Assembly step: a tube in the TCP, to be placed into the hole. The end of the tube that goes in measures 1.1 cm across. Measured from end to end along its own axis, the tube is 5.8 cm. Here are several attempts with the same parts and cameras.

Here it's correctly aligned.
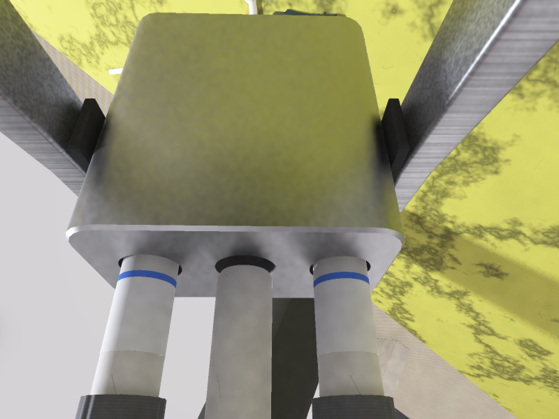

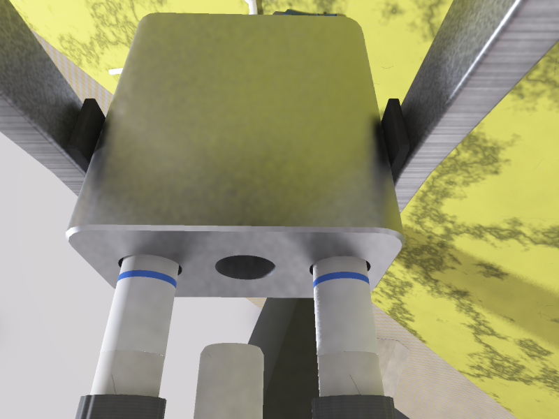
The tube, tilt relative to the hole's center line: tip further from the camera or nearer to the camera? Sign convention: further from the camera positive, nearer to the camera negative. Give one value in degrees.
0
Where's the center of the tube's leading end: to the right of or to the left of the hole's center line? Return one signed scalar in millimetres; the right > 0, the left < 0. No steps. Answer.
-1.6
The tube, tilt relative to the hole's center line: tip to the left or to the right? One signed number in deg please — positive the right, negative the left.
0
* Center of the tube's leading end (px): (232, 349)

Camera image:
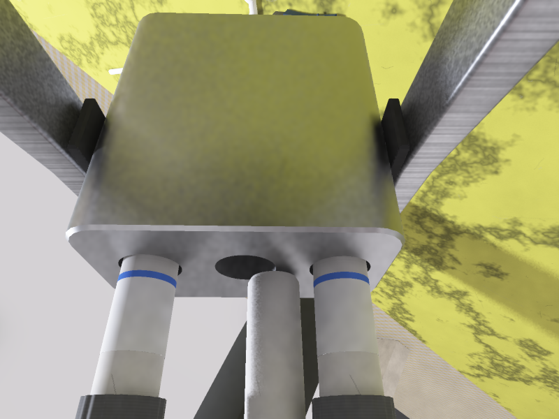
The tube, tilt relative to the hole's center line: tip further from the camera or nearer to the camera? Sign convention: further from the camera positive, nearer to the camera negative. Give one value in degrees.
0
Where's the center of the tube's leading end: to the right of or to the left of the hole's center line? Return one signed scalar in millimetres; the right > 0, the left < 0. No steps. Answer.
+5.9
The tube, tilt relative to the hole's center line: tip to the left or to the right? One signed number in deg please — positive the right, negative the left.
-1
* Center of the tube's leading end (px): (273, 279)

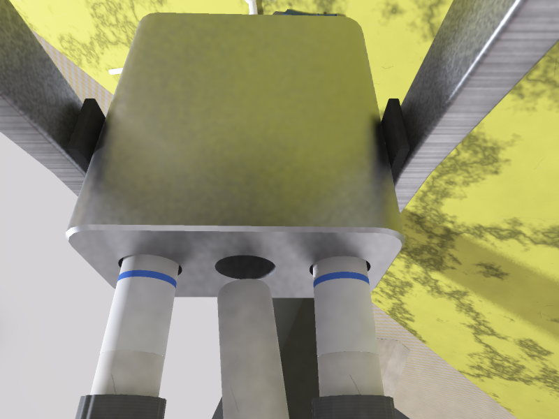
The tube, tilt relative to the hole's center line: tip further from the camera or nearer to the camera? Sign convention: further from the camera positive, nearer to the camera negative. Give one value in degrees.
+5
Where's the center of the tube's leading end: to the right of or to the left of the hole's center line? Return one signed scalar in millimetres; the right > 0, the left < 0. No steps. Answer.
-0.1
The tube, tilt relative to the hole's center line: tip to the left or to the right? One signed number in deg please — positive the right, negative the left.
-8
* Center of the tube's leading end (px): (243, 289)

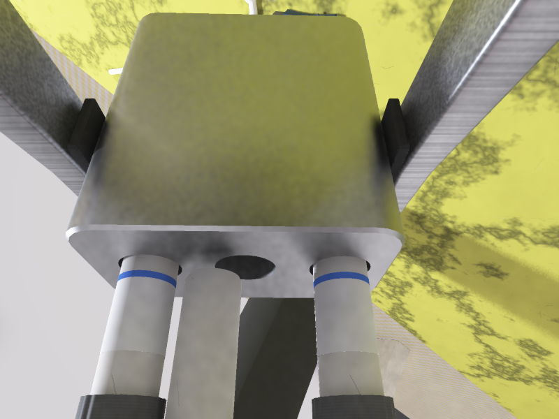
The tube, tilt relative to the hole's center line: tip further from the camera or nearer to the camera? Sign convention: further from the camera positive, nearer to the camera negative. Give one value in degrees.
-1
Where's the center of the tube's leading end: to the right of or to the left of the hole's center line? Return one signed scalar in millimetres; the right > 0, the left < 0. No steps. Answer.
-6.1
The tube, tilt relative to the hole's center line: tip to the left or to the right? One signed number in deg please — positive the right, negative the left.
0
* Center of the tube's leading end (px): (214, 277)

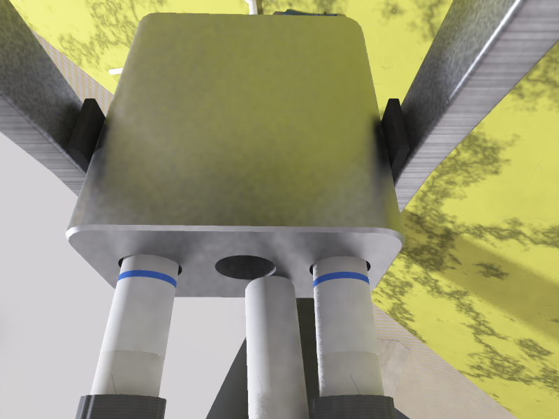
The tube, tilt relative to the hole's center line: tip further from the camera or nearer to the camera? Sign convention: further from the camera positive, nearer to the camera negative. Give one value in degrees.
+4
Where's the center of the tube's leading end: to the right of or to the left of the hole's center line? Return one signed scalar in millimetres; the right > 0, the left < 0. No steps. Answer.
+5.2
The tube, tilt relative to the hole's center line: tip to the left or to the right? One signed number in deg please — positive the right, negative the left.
-4
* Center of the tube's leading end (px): (269, 285)

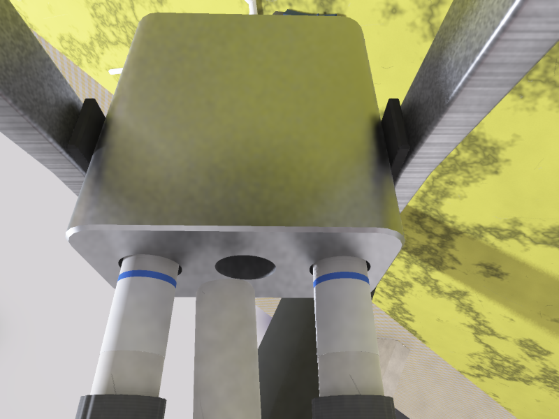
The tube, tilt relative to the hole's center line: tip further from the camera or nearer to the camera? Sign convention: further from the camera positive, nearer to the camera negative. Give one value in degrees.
-3
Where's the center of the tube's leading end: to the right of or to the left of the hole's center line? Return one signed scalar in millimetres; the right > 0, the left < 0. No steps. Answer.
-3.7
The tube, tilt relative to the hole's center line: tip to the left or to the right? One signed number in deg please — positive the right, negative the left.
-5
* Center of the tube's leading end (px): (225, 287)

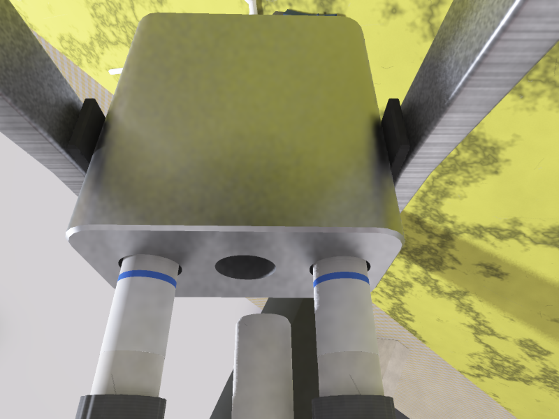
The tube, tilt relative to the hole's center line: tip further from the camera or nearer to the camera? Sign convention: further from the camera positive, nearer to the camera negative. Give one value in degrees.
0
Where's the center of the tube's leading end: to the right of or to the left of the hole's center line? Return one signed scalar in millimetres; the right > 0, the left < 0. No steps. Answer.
+4.0
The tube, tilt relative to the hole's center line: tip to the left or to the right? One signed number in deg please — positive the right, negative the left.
-1
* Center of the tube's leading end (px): (263, 320)
